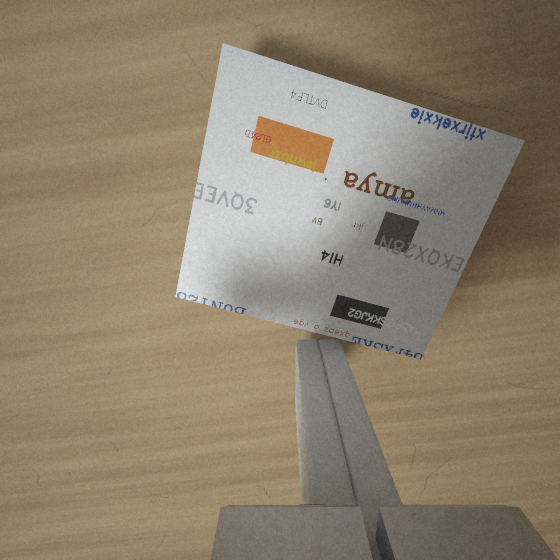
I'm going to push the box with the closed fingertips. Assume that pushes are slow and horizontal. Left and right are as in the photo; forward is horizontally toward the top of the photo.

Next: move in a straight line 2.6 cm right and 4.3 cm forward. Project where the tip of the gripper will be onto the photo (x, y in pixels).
(429, 220)

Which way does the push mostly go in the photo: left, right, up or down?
up

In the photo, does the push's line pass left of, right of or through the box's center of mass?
Right of it

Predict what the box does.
It slides, and turns counterclockwise by about 45° (seen from above).

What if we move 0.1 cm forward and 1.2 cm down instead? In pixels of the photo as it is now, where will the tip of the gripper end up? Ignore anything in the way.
(312, 348)

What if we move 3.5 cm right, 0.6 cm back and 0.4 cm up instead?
(440, 396)

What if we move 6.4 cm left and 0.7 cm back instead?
(99, 390)
